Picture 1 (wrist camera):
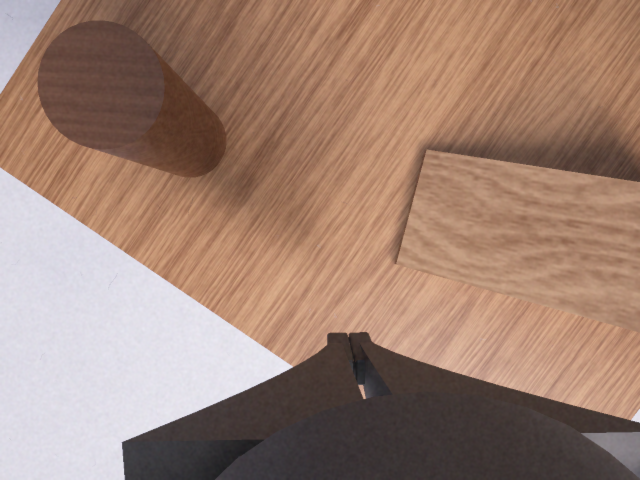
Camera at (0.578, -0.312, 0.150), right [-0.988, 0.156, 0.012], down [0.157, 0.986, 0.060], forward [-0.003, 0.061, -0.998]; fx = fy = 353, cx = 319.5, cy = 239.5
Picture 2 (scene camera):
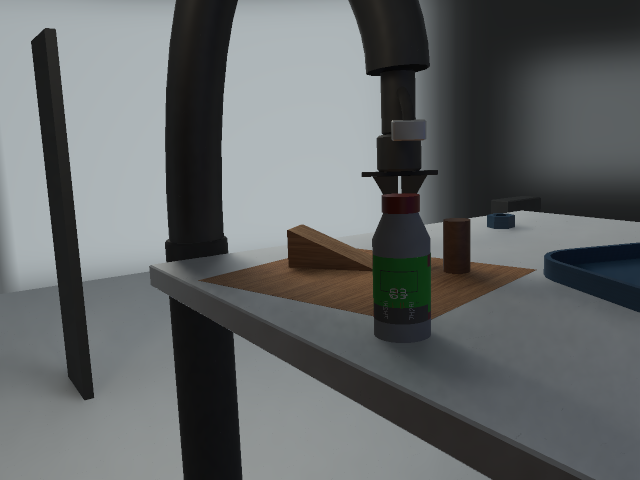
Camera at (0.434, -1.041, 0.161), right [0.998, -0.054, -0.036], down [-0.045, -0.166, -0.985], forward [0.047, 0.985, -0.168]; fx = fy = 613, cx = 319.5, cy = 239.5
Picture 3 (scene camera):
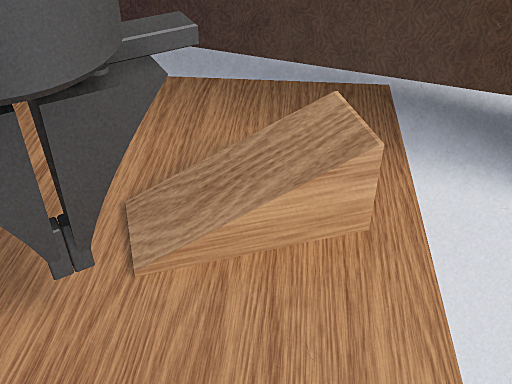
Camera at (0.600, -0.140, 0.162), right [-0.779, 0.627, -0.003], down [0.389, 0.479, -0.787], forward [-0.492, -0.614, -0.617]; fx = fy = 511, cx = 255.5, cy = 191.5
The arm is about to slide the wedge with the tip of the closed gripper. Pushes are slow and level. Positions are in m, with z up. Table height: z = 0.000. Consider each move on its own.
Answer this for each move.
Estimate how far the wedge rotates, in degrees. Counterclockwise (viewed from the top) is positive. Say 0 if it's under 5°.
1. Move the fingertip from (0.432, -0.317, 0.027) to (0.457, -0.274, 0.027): -23
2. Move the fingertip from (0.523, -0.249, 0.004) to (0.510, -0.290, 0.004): -22
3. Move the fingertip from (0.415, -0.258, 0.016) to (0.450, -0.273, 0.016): 0
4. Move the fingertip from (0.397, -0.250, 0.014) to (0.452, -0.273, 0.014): 0
